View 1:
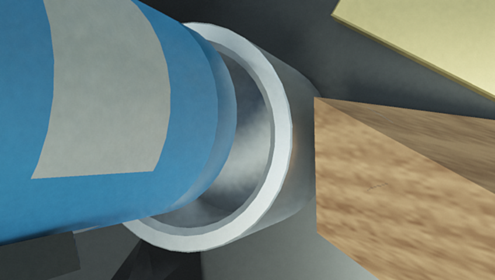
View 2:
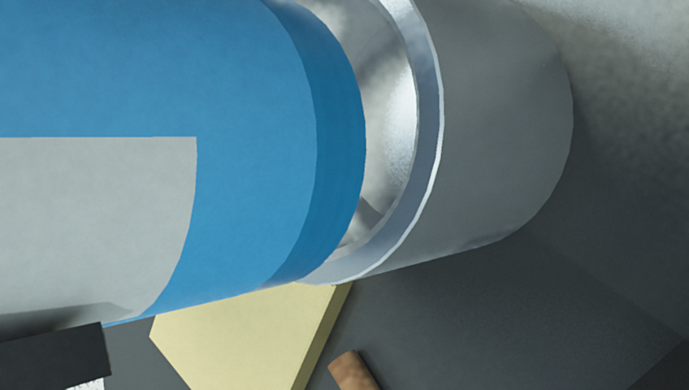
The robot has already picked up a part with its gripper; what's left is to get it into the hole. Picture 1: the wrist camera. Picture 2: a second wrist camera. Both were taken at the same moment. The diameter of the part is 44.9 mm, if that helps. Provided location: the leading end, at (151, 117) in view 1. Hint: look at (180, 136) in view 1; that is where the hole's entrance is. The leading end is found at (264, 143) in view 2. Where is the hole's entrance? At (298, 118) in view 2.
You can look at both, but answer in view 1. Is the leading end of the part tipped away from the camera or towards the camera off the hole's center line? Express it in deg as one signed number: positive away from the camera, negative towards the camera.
0.4

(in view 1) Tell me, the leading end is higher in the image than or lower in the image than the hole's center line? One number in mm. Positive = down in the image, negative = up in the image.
-4

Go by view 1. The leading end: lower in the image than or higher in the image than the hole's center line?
higher

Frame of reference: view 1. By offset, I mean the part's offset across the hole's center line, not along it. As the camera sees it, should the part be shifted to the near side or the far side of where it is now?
the near side
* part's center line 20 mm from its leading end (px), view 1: (95, 109)
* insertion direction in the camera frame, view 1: [0.37, 0.04, 0.93]
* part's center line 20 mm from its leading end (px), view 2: (155, 144)
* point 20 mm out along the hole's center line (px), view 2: (204, 117)
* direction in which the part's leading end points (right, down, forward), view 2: [0.66, -0.06, 0.75]
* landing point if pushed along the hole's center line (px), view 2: (309, 142)
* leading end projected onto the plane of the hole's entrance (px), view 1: (173, 119)
